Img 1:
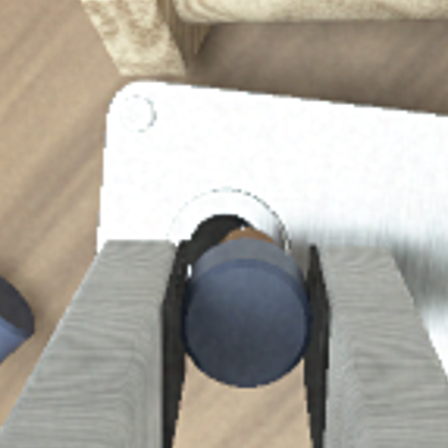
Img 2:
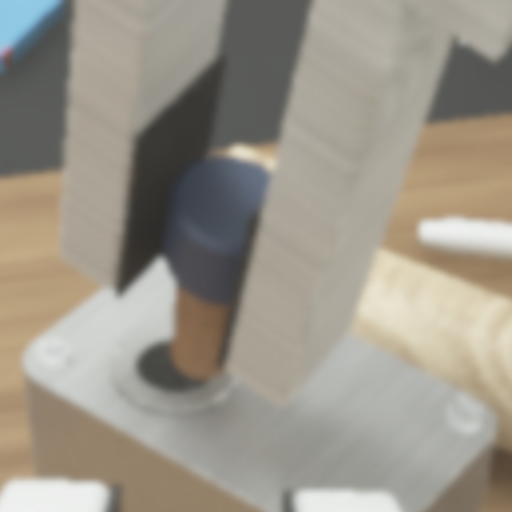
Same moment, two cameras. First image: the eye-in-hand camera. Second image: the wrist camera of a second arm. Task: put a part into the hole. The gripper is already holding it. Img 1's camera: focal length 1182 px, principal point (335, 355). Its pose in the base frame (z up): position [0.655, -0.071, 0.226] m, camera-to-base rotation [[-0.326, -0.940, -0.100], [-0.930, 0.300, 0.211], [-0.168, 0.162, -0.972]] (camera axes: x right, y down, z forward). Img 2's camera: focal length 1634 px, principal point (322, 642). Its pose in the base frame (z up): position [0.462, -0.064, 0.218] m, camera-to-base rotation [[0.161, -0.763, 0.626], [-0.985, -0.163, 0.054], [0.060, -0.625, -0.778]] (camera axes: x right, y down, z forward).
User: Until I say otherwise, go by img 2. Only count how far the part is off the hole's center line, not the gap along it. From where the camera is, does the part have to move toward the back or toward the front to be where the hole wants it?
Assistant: back
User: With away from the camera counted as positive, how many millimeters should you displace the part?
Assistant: 3 mm
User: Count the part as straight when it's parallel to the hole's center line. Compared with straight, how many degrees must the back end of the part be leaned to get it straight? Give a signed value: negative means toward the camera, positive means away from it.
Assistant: +14°
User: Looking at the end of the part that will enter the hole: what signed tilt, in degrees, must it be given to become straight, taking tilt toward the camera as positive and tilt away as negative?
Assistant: 14°
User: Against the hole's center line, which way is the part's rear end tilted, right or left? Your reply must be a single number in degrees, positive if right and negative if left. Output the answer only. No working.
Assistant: +7
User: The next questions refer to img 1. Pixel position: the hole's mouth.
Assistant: (225, 253)
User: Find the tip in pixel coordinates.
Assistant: (248, 258)
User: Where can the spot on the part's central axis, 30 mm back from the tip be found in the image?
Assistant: (246, 311)
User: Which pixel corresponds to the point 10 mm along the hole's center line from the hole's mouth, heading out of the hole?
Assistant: (209, 259)
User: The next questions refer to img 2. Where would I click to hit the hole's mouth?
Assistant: (176, 365)
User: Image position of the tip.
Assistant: (201, 352)
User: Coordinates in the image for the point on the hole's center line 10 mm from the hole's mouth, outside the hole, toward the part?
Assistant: (175, 316)
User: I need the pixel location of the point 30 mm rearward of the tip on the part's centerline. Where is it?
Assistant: (227, 232)
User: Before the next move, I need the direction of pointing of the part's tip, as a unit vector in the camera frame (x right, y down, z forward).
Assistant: [-0.19, 0.41, 0.89]
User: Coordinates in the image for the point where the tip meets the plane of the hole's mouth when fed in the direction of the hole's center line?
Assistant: (201, 377)
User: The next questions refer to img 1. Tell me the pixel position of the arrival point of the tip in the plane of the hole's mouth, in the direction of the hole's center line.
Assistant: (255, 255)
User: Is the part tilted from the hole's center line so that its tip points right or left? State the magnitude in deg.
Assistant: Left, 13°
